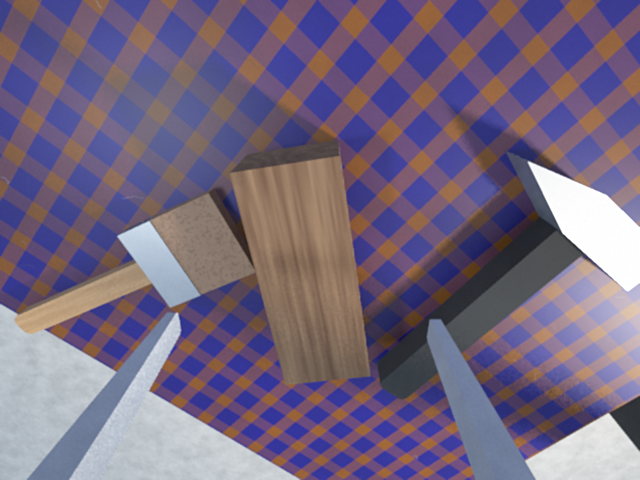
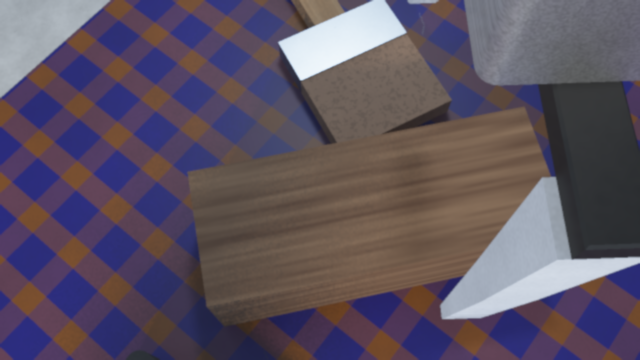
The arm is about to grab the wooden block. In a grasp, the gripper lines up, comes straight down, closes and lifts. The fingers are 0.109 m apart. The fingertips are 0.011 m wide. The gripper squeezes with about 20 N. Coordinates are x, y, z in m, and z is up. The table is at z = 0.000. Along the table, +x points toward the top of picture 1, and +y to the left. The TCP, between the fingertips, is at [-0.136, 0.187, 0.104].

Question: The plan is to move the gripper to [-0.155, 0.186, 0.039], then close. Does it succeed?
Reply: Yes

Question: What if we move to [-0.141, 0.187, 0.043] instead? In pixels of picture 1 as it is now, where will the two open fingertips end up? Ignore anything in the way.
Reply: [218, 265] and [402, 269]

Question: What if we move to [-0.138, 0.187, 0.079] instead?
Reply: [198, 293] and [415, 299]

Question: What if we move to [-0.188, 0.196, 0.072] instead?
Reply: [199, 361] and [388, 366]

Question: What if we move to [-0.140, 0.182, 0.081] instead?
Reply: [208, 299] and [427, 305]

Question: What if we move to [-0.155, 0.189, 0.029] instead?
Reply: [225, 273] and [395, 277]

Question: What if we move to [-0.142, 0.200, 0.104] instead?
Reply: [153, 332] and [398, 338]

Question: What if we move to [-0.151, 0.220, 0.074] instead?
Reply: [142, 308] and [348, 313]

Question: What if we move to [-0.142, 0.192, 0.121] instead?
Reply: [155, 359] and [425, 366]
